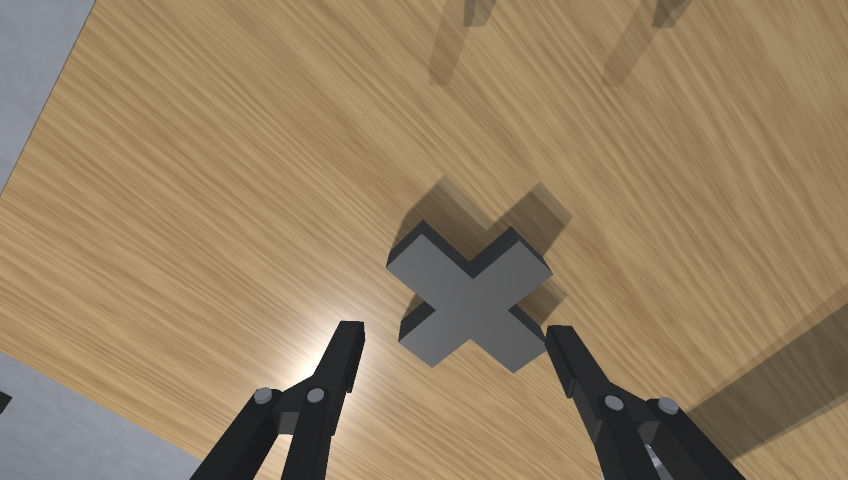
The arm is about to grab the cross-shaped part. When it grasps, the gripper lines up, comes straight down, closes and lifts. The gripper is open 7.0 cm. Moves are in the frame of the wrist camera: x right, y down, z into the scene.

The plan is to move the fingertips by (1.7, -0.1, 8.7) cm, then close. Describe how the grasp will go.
It's held firmly, and lifts cleanly.

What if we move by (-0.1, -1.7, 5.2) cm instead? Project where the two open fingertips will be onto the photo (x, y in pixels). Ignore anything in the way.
(379, 273) and (510, 275)

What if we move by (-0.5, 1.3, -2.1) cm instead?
(338, 385) and (552, 390)

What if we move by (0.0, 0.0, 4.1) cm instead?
(378, 310) and (517, 312)

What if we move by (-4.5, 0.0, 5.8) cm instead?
(301, 303) and (427, 306)

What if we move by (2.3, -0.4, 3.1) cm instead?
(424, 305) and (572, 308)

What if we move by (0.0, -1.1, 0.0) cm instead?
(364, 302) and (545, 306)

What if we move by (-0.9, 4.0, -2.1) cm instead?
(328, 467) and (541, 473)
